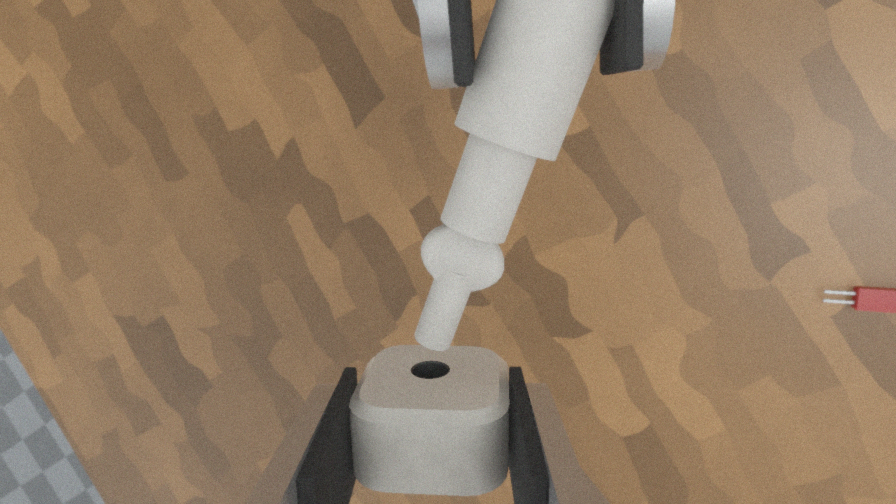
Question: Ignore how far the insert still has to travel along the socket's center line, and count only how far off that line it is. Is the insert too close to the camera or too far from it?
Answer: Too close

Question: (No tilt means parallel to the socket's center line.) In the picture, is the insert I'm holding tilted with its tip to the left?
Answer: Yes

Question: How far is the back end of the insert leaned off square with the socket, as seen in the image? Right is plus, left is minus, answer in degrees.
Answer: 19°

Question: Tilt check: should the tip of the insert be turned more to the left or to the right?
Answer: right

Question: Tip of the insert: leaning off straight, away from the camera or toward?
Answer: Away

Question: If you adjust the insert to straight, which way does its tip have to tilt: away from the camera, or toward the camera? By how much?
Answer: Toward the camera, 3 degrees

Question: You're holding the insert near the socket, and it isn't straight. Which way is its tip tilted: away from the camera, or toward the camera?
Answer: away
